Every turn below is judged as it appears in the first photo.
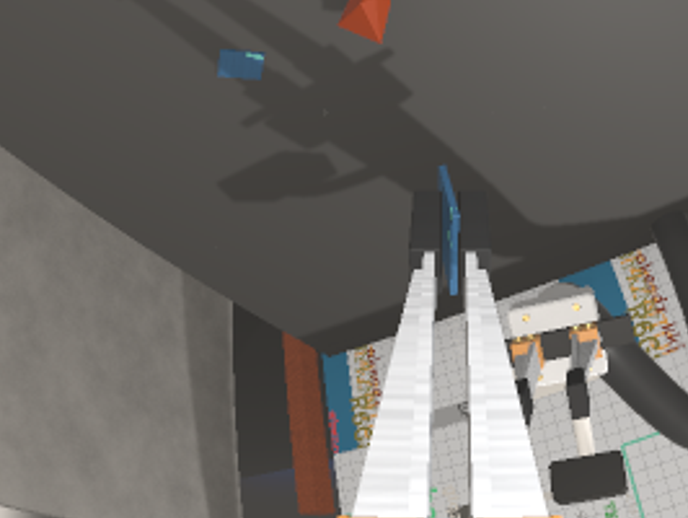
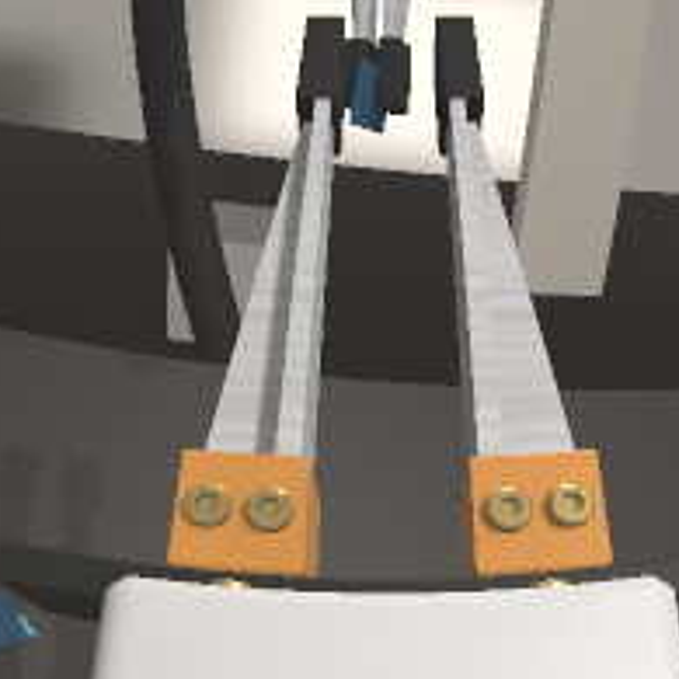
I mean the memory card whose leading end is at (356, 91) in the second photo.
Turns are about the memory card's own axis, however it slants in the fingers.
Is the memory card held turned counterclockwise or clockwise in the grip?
Counterclockwise
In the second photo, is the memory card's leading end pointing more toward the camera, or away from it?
Toward
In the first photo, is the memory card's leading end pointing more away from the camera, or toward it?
Away
